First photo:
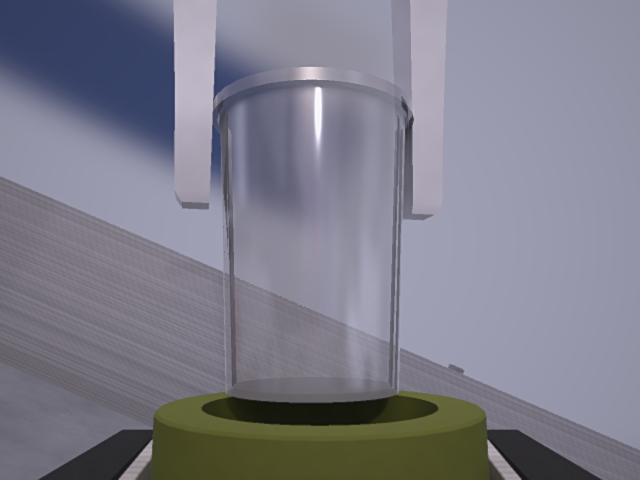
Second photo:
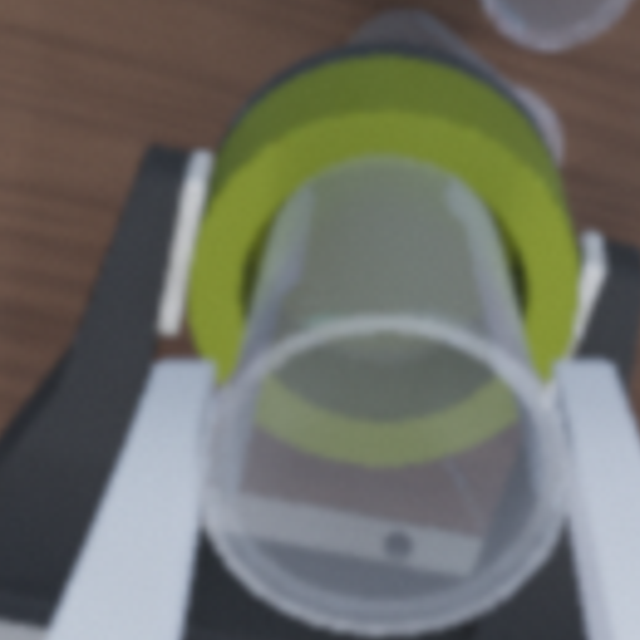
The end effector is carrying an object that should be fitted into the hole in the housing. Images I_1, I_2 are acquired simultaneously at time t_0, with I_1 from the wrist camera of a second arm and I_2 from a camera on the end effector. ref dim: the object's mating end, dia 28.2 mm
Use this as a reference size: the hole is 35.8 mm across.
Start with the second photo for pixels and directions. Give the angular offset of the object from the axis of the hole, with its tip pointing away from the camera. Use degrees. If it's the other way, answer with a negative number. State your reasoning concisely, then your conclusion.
Tip at (384, 262)
30 mm back along its center line: (384, 387)
If it were straight, that would be at (384, 387)
The difference has a component of 0.0 px towards the camera
At about 8.29 px/mm, that's 0.0 / 8.29 = 0.0 mm
Its back end leans asin(0.0 / 30) = 0° that way
So: 0

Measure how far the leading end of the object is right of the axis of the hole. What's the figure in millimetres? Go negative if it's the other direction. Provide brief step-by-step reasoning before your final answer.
Tip at (384, 262), hole at (384, 298)
Gap along the axis ≈ 1.5 mm
Pushed straight in, it lands at (384, 257)
Its miss has a component of 0.0 px right
Scale that way ≈ 8.16 px/mm
Offset = 0.0 / 8.16 = 0.0 mm
So: 0.0

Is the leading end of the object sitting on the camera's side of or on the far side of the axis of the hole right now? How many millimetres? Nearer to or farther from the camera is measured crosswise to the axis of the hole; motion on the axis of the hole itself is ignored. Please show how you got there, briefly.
The second photo: tip at (384, 262), hole at (384, 298)
The first photo: tip at (312, 390), hole at (320, 404)
Let g be the gap along the axis, d the offset away from the second photo's camera, and s the offset to the right in the second photo
s ≈ 0.0 mm
In the second photo it looks -4.3 mm out along the axis: 0.46 g + 0.89 d = -4.3
In the first photo it looks 2.2 mm out along the axis: 0.99 g - 0.13 d + 0.03 s = 2.2
Solving: g = 1.5 mm, d = -5.6 mm
So: 5.6 mm to the camera's side

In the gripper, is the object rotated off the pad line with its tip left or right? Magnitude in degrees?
0°
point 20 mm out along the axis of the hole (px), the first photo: (320, 275)
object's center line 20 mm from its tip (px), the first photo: (312, 269)
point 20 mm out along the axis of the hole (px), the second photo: (384, 379)
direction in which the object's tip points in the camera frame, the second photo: [0.00, -0.43, 0.91]
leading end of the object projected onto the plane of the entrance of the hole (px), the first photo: (312, 399)
